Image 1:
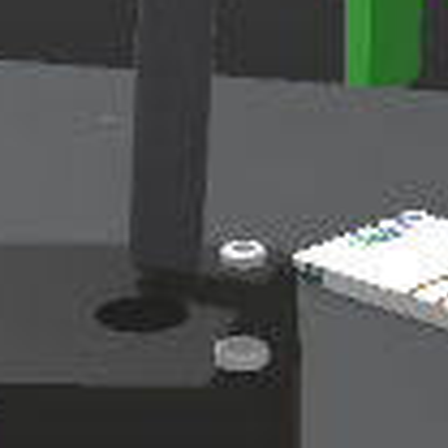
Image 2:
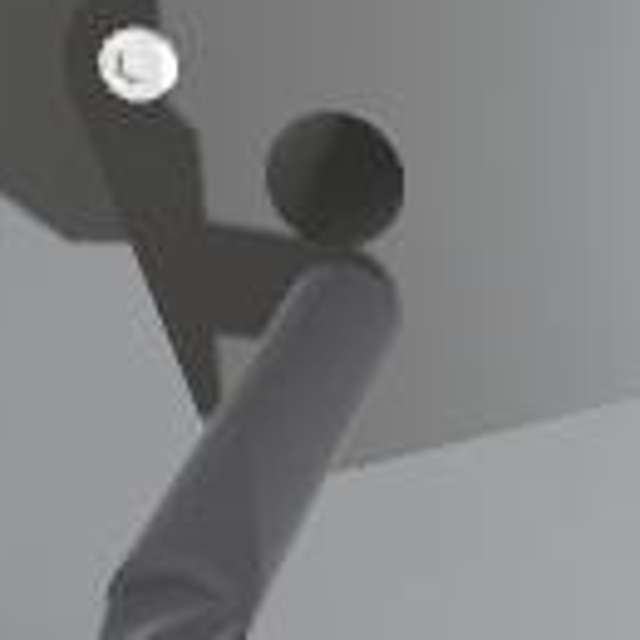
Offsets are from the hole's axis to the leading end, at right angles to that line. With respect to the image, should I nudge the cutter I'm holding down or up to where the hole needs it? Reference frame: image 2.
up
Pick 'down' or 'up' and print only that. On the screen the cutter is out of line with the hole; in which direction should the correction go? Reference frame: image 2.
up
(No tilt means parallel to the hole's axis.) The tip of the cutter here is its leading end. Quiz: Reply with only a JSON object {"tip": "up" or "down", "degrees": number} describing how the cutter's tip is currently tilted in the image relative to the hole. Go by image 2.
{"tip": "up", "degrees": 10}
